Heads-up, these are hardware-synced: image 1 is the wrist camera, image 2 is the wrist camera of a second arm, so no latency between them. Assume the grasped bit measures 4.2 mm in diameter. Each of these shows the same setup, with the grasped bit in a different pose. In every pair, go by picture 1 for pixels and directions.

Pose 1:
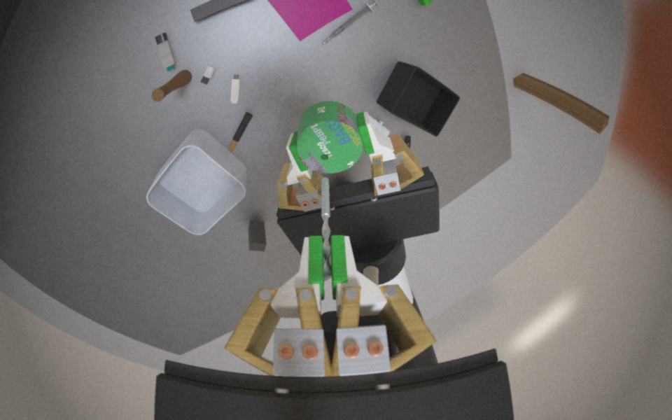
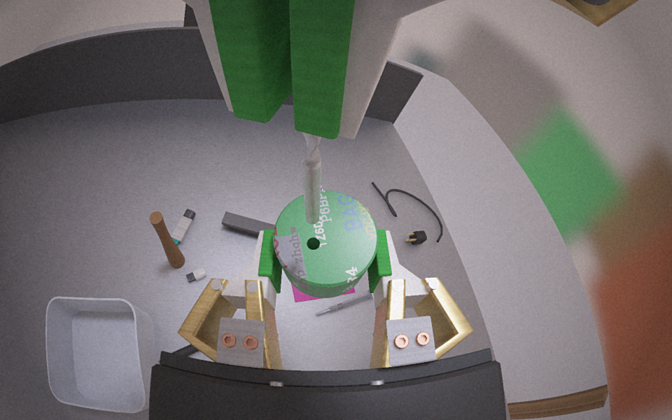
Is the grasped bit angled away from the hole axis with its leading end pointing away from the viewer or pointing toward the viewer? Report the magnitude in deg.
0°
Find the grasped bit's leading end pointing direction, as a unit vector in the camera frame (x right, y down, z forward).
[-0.05, -0.79, 0.61]

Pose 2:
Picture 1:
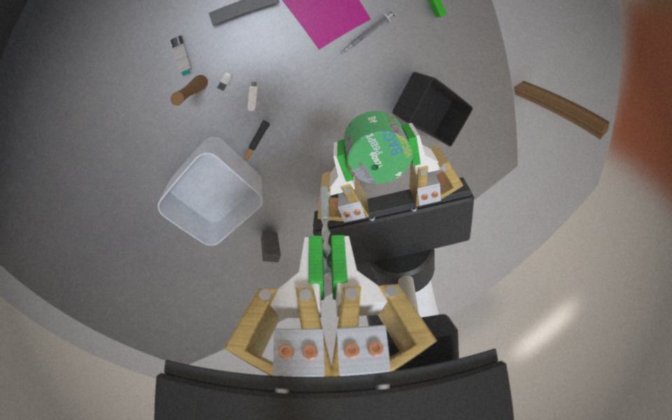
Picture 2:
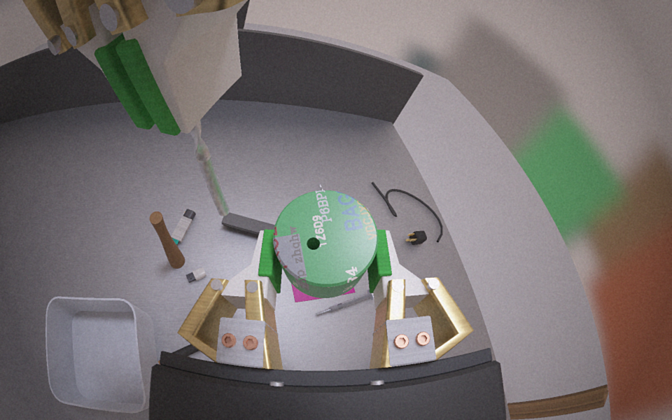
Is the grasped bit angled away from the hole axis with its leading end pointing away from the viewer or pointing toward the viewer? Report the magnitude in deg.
6° away
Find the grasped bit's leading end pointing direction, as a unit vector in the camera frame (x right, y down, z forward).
[-0.07, -0.69, 0.72]

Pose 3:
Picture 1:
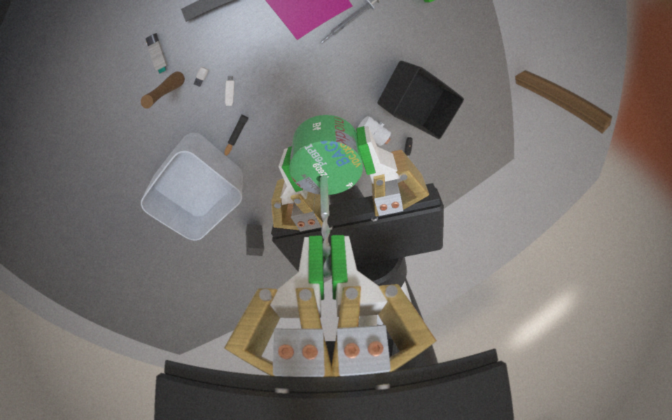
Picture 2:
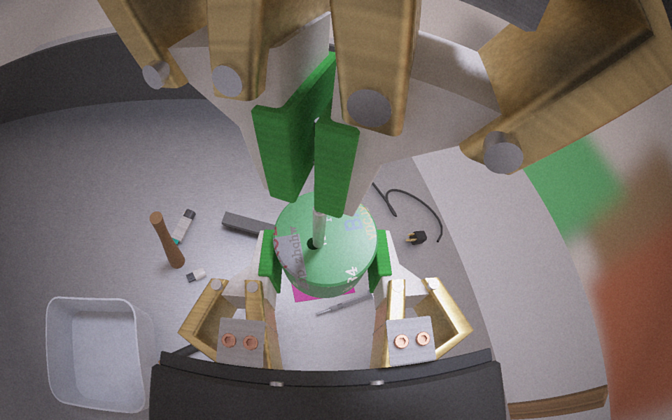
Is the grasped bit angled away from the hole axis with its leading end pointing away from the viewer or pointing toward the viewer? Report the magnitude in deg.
0°
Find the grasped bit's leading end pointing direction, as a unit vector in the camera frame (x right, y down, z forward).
[-0.06, -0.81, 0.59]

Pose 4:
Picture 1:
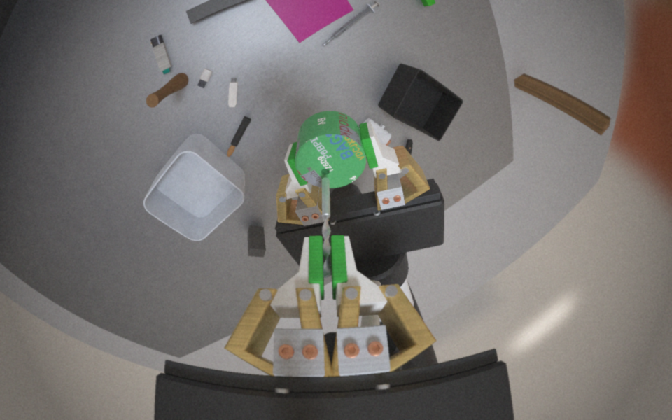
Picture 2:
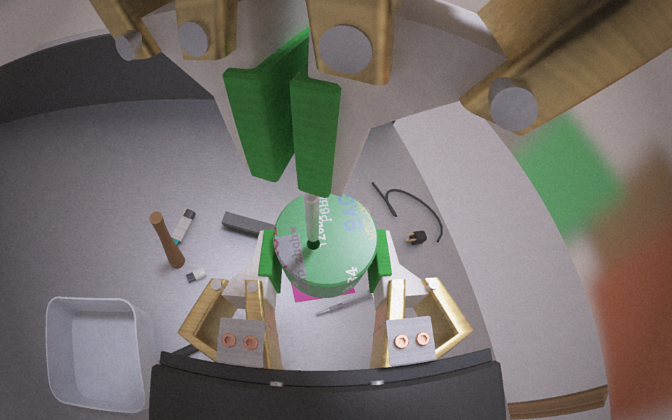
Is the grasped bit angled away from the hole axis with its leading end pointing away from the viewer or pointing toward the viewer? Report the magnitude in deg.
0°
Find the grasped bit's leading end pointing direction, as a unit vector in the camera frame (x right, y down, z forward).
[-0.04, -0.79, 0.61]
